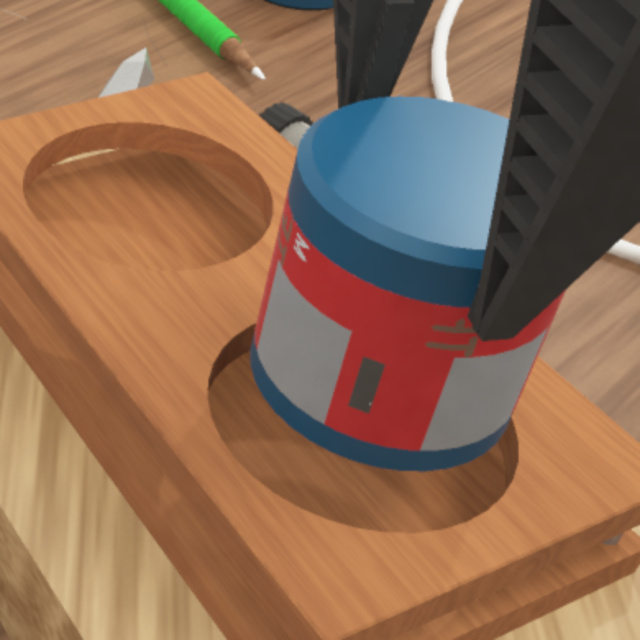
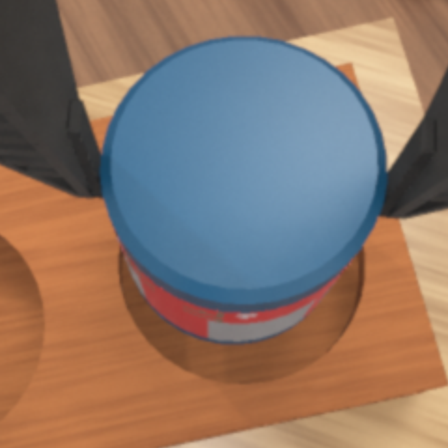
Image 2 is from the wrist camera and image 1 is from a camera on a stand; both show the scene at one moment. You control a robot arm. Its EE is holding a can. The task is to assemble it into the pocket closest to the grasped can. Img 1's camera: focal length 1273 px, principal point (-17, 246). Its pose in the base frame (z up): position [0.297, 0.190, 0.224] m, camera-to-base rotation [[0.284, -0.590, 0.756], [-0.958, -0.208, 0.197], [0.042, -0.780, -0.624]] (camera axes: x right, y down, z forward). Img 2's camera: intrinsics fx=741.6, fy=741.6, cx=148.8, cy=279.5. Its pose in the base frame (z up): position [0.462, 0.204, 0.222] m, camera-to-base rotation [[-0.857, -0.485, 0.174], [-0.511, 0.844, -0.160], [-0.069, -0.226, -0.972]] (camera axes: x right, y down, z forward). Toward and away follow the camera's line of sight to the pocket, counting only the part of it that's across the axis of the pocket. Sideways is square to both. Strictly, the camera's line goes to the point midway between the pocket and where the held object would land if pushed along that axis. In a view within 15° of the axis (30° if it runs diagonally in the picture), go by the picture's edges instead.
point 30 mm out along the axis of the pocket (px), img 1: (400, 286)
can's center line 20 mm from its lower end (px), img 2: (235, 214)
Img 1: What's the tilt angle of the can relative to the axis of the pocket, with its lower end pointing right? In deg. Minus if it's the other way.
0.1
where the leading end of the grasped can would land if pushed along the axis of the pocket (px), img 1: (369, 400)
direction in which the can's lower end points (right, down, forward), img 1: [-0.04, 0.78, 0.62]
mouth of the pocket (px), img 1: (360, 411)
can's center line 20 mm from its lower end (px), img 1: (402, 299)
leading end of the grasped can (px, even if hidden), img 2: (231, 242)
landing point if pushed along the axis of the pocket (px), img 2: (230, 248)
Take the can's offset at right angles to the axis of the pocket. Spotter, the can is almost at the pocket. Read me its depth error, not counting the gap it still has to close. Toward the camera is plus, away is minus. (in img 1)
-3.5 mm
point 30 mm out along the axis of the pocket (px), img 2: (248, 220)
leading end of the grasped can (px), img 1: (375, 382)
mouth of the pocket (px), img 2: (240, 260)
